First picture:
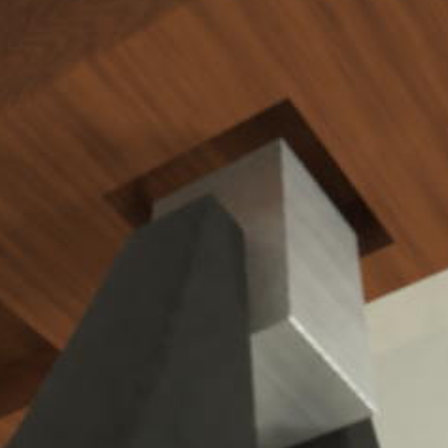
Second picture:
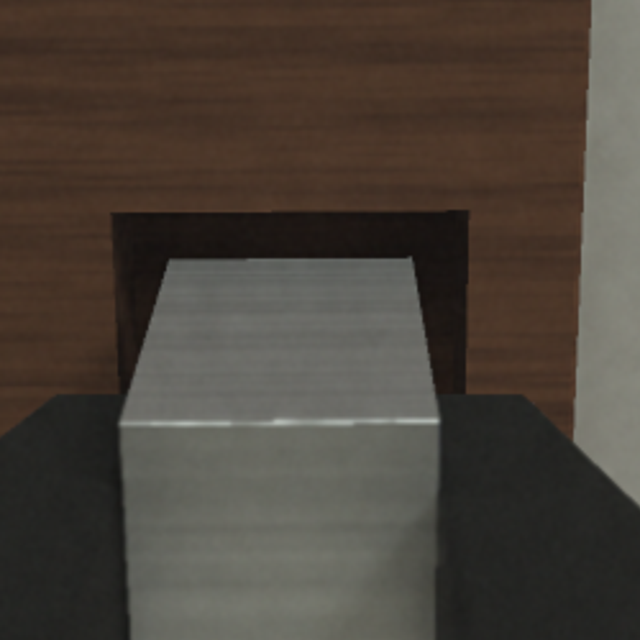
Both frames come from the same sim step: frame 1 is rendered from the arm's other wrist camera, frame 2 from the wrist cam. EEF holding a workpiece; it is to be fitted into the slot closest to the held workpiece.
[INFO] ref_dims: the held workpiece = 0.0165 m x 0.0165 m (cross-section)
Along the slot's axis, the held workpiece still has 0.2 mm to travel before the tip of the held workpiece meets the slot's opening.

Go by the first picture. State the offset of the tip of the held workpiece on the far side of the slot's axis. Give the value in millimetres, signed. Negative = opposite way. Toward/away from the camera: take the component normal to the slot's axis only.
-0.3
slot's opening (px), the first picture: (251, 220)
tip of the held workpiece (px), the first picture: (256, 218)
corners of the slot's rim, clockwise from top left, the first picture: (100, 196), (288, 96), (396, 242), (222, 320)
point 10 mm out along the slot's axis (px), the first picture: (253, 282)
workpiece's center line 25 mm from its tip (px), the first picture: (260, 391)
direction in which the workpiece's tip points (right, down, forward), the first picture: [-0.01, -0.72, 0.69]
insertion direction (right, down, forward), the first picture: [-0.01, -0.72, 0.69]
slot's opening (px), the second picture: (292, 377)
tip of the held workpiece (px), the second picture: (292, 370)
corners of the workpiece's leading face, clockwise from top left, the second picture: (169, 259), (411, 257), (409, 477), (177, 479)
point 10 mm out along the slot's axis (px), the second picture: (289, 441)
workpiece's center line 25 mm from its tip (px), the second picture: (282, 556)
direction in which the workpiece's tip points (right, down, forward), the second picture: [-0.02, -0.27, 0.96]
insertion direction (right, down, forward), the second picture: [-0.02, -0.27, 0.96]
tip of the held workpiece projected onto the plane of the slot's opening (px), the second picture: (292, 369)
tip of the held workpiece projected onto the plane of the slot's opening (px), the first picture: (256, 217)

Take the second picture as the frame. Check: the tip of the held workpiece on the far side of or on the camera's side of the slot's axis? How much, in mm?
camera's side, 0.6 mm
